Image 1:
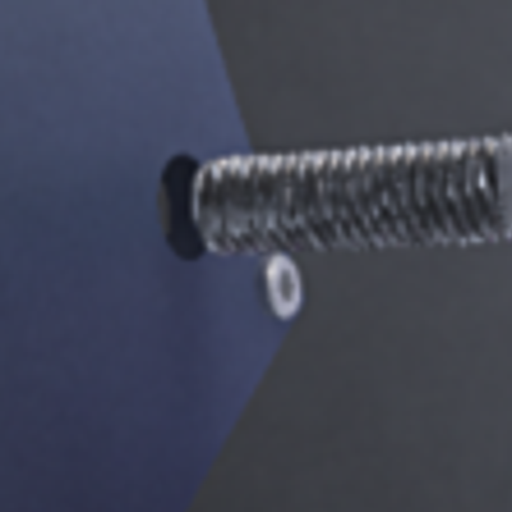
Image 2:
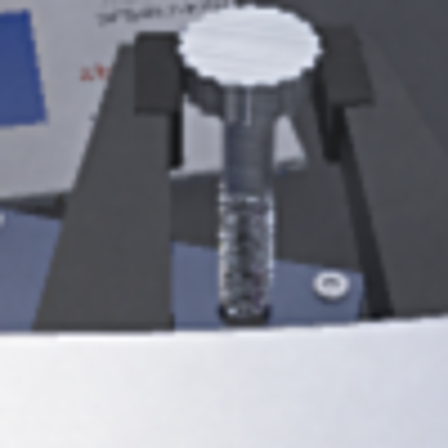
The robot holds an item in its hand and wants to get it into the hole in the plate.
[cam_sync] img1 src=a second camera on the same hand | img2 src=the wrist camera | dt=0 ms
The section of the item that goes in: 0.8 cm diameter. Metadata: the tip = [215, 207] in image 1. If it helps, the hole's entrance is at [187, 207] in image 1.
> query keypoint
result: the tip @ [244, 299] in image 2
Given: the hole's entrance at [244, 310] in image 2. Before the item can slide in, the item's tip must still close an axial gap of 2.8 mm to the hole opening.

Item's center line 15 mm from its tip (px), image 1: [381, 197]
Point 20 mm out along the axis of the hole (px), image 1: [407, 194]
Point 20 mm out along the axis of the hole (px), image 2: [246, 222]
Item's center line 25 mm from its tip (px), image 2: [247, 184]
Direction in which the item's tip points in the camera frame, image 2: [0.02, 0.88, 0.48]
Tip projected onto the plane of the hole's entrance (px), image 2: [244, 311]
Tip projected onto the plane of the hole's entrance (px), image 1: [186, 208]

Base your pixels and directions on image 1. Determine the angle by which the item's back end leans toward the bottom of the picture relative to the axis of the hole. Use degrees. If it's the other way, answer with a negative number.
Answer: 0

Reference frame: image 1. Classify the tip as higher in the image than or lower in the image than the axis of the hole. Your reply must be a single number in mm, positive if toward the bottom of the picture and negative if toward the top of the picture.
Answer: +0.1
